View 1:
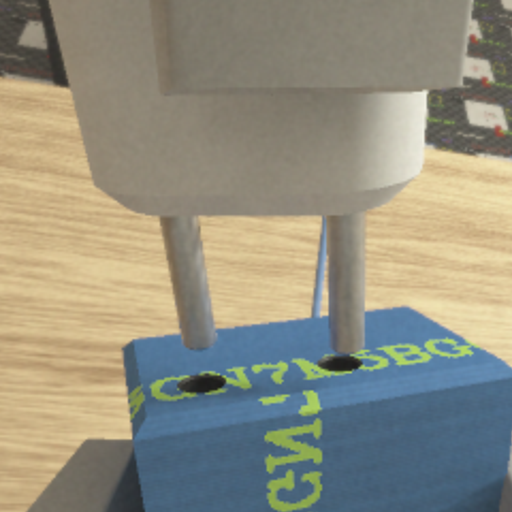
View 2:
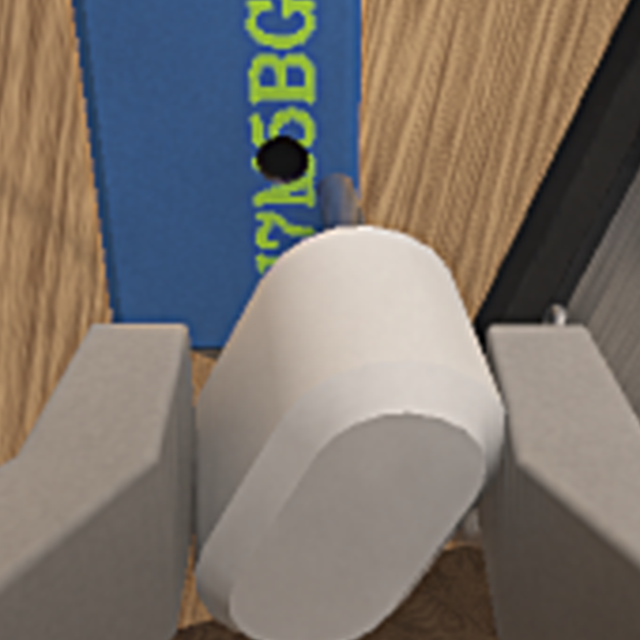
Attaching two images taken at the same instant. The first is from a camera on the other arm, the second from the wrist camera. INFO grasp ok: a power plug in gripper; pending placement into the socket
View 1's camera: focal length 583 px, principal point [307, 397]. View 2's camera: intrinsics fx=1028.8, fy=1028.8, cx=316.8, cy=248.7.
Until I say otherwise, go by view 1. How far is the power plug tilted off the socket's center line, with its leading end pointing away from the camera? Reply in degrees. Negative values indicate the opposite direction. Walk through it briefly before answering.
If it were straight, the power plug would be seen about 70° from end-on
It's seen about 61° from end-on
Its back end leans 70 - 61 = 9° towards the camera, so its leading end points away from the camera
Final answer: 9

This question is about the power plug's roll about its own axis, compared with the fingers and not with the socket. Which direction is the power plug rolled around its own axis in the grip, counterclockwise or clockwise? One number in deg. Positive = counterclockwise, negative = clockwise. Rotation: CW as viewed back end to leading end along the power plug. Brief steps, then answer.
Across its leading end, its midline runs from [184, 344] to [363, 348]
Square in the fingers, that would run from [181, 364] to [356, 329]
So it's rolled about 27° clockwise
Final answer: -27

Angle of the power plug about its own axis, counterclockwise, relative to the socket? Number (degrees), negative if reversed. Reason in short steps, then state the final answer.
Across its leading end, its midline runs from [184, 344] to [363, 348]
Matched to the socket, that would run from [181, 364] to [357, 329]
So it's rolled about 26° clockwise
Final answer: -26

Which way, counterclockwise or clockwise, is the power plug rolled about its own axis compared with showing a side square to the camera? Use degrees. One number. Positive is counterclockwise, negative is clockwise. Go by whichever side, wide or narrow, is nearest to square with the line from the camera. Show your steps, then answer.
Across its leading end, its midline runs from [184, 344] to [363, 348]
Square to the camera, that would run from [180, 354] to [362, 338]
So it's rolled about 13° clockwise
Final answer: -13

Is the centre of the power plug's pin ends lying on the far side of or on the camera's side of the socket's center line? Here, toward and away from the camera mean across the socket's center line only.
Camera's side

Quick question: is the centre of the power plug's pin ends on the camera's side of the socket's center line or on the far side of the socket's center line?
Camera's side
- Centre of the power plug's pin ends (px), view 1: [272, 346]
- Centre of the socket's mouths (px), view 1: [273, 372]
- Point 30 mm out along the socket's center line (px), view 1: [260, 124]
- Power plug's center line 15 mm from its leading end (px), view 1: [261, 229]
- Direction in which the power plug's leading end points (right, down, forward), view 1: [0.05, 0.83, 0.56]
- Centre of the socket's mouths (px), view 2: [284, 231]
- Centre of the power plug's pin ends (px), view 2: [298, 252]
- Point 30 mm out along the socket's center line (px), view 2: [270, 378]
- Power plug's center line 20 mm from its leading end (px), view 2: [319, 359]
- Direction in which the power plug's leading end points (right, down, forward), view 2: [-0.12, -0.55, 0.83]
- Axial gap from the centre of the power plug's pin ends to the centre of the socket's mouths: 4.5 mm
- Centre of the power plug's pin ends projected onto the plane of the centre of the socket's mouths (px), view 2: [300, 234]
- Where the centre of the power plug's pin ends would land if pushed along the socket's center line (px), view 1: [274, 378]

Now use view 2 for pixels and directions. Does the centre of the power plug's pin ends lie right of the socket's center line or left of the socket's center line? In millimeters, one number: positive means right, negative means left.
1.9
